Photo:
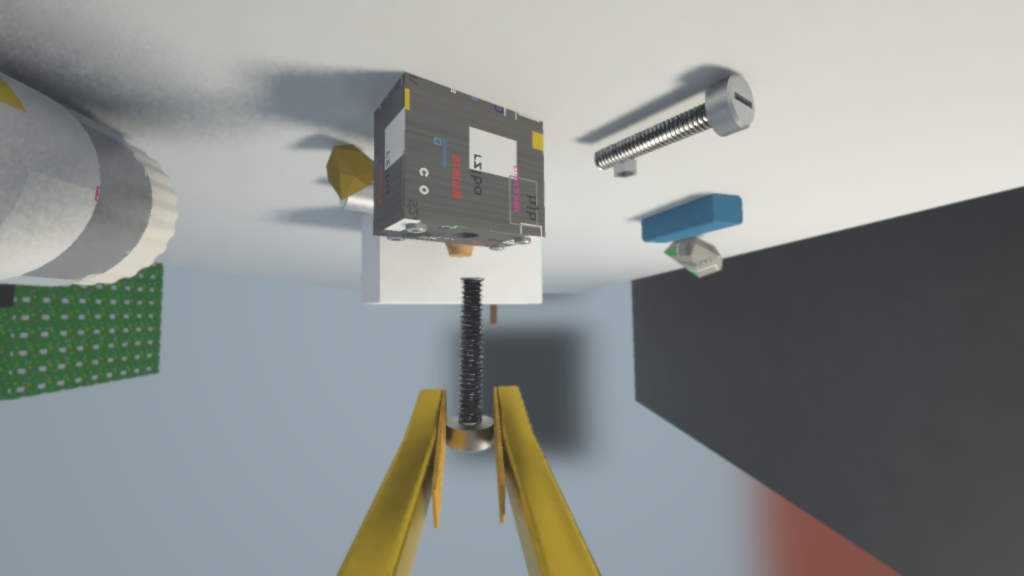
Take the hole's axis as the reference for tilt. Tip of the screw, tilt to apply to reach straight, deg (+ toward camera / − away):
-3°

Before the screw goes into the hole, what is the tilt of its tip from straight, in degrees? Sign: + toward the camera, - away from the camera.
+3°

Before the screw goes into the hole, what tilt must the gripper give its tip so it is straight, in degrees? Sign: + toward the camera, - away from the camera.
-3°

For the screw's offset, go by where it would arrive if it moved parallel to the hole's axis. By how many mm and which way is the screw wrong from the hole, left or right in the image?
2.0 mm right
